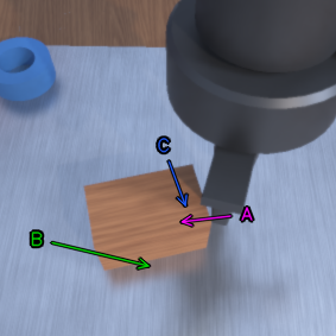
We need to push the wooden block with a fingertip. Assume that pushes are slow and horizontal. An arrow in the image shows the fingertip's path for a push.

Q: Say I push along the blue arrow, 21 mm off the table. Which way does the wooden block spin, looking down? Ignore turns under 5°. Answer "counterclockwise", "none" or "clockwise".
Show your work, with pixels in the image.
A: The push goes from (168, 161) to (185, 205).
In the image, it goes mostly down.
The center of mass is at (147, 218).
The push's line passes right of the center of mass.
Pushing down, right of the center of mass, turns it clockwise.
Answer: clockwise
